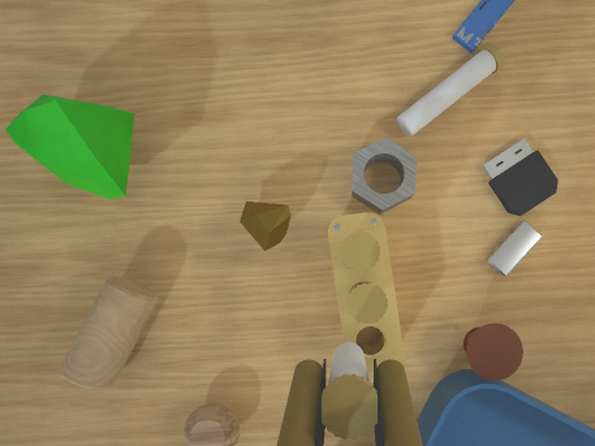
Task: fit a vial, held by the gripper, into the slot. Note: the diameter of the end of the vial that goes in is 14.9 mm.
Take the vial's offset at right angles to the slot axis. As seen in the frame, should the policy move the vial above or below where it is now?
Above

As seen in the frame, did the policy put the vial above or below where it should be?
Below

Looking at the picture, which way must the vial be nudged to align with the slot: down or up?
Up

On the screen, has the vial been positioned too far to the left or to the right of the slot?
It has been positioned too far to the left.
